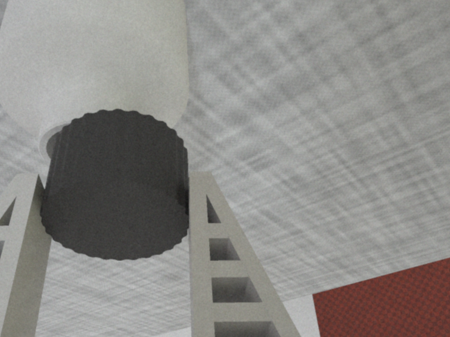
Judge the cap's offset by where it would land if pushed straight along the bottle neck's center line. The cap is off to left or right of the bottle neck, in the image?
Right
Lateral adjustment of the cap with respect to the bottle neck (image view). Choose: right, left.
Left
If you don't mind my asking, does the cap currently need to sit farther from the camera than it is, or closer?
farther
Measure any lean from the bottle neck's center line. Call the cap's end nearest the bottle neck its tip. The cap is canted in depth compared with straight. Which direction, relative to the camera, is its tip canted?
Away from the camera
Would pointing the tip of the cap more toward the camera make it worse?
No
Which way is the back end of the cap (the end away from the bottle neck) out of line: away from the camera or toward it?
Toward it
